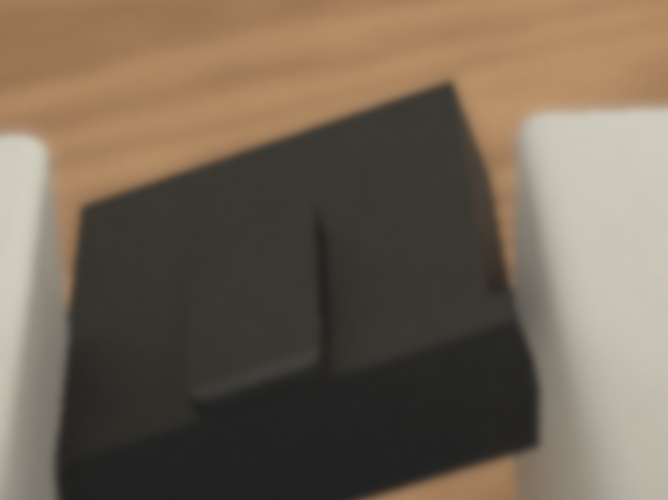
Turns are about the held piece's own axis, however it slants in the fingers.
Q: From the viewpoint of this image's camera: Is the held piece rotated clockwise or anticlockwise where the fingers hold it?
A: anticlockwise
